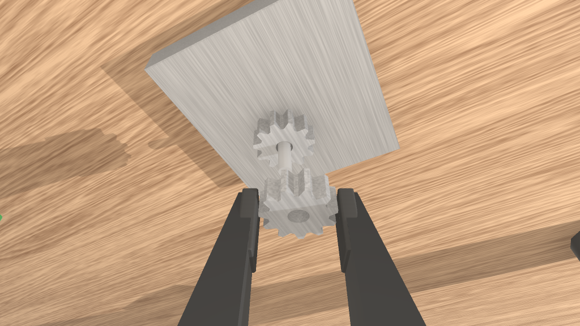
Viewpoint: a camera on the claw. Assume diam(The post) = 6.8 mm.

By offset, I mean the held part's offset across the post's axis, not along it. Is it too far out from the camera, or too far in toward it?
Too far in toward the camera, 7 mm.
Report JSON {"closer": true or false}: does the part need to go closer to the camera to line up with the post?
{"closer": false}
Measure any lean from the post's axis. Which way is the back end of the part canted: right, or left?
It's canted left.
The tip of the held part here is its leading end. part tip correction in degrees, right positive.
-2
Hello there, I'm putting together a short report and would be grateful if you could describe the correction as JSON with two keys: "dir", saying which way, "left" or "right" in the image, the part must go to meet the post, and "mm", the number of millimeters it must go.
{"dir": "left", "mm": 5}
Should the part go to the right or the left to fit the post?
It should go to the left.
